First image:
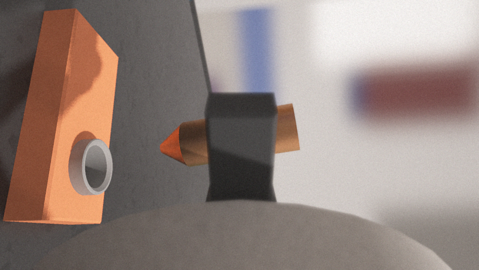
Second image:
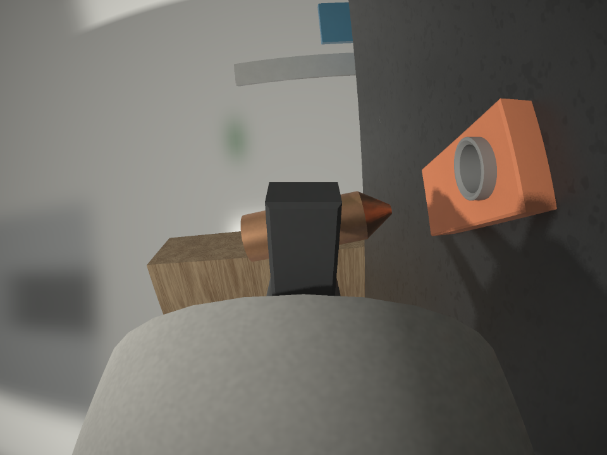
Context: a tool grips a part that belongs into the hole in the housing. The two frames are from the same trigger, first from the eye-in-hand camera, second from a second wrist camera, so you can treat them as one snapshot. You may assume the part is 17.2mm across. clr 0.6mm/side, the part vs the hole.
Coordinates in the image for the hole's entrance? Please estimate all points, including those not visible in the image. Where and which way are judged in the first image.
(99, 166)

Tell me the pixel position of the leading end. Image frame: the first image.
(161, 148)

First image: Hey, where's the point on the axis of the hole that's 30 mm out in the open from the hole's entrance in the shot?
(167, 162)

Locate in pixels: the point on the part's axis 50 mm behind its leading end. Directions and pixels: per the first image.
(291, 127)

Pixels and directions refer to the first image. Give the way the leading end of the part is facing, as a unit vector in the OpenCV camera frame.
[-0.98, 0.16, 0.15]

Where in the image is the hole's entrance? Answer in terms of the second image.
(467, 168)

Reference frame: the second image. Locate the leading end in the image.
(390, 209)

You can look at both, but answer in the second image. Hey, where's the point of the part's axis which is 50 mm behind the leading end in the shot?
(252, 237)

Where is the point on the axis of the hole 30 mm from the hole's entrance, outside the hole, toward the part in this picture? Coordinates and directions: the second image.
(391, 173)

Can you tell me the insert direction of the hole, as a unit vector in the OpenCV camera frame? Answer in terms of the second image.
[1.00, -0.09, -0.02]

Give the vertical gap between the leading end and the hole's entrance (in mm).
32 mm

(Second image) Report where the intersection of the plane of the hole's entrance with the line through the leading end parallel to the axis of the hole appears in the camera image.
(469, 202)

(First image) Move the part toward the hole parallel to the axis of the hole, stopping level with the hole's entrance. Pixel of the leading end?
(83, 152)

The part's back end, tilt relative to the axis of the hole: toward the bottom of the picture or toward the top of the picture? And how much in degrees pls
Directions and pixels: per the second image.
Down, 6.6°

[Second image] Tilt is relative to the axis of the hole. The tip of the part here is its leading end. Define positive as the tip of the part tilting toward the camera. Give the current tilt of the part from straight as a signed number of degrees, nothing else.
3.2
